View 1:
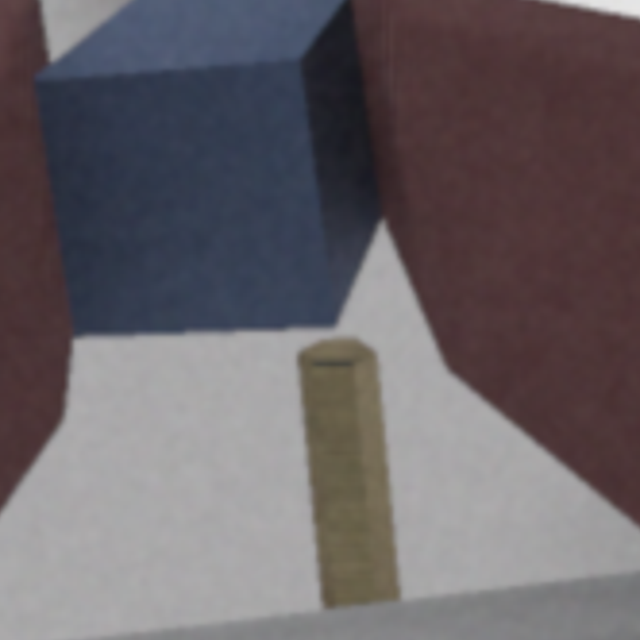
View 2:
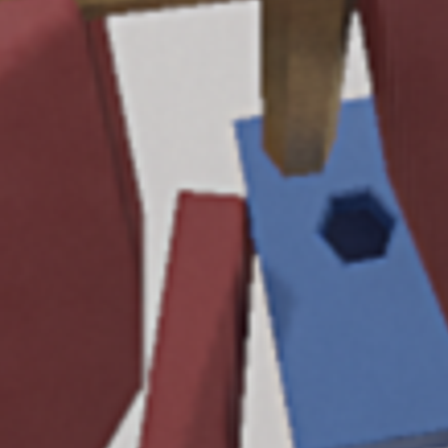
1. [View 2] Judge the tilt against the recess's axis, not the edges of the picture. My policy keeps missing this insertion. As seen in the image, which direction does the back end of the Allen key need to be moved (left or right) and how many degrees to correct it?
Left, 2 degrees
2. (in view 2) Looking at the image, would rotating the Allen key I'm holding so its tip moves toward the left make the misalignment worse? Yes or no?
Yes
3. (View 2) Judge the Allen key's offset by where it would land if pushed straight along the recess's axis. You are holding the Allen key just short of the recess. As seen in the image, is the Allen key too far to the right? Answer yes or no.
No
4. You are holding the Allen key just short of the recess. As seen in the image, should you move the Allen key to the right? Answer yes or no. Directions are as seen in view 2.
Yes
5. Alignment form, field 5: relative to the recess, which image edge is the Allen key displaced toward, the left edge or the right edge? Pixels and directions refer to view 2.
Left edge
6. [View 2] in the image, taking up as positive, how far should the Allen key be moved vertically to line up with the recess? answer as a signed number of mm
-4.9 mm
